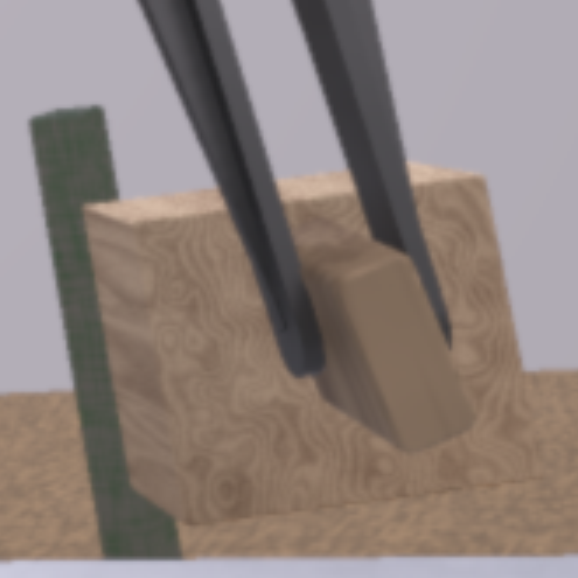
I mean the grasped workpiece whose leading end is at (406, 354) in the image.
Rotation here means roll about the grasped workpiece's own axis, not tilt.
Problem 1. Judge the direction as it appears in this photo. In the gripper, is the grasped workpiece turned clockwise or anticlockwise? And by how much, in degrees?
14.8° anticlockwise
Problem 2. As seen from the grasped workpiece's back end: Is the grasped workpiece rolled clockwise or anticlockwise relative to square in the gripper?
Clockwise
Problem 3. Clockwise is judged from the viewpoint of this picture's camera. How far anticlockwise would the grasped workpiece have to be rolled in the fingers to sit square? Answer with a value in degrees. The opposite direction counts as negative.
-14.8
